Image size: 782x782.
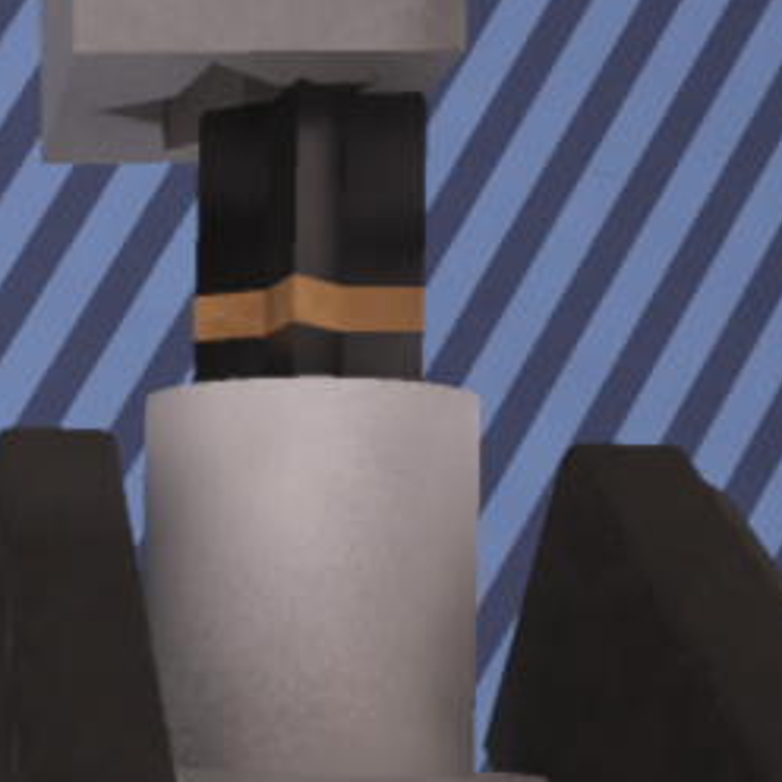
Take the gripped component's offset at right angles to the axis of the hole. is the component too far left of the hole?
no
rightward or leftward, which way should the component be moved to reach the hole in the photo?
leftward
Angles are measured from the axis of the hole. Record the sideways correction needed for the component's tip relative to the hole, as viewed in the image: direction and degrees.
Left, 2°
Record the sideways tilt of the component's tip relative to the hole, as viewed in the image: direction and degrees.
Right, 2°
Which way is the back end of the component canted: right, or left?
It's canted left.
